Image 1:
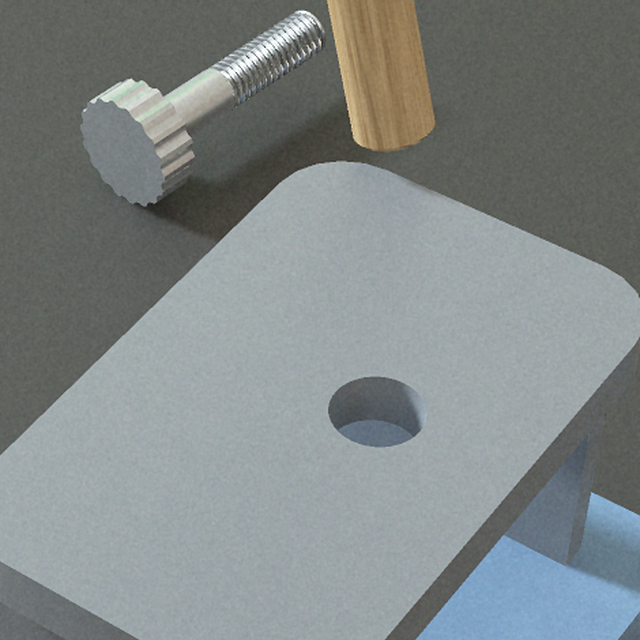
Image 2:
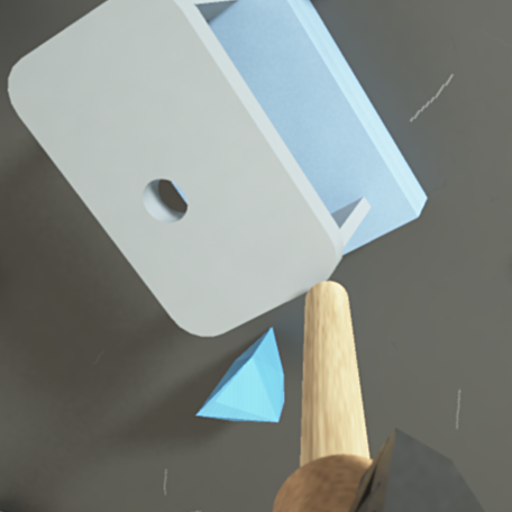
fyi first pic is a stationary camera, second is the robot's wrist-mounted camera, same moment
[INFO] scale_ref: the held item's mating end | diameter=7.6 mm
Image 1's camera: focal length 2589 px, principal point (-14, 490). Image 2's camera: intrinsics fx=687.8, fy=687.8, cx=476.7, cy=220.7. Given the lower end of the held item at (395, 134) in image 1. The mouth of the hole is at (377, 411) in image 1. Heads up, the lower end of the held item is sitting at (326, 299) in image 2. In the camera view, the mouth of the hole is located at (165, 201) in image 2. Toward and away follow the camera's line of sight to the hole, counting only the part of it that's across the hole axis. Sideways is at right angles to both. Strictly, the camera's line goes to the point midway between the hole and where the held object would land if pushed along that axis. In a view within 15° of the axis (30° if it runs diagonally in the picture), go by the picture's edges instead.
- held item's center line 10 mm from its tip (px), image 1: (377, 38)
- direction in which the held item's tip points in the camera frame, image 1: [0.25, 0.81, 0.54]
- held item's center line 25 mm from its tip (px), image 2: (329, 359)
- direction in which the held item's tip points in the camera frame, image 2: [-0.22, -0.25, 0.94]
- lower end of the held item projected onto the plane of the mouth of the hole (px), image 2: (330, 294)
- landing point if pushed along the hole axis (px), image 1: (393, 152)
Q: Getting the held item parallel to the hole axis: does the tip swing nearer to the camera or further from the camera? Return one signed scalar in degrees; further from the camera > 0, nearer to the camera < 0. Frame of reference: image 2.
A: -16
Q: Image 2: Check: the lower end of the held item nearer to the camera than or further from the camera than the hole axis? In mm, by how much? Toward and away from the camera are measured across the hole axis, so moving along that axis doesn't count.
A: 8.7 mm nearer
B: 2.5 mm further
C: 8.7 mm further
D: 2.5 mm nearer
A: A
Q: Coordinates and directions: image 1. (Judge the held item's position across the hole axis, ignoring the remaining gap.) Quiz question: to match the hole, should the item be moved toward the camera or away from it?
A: Toward it
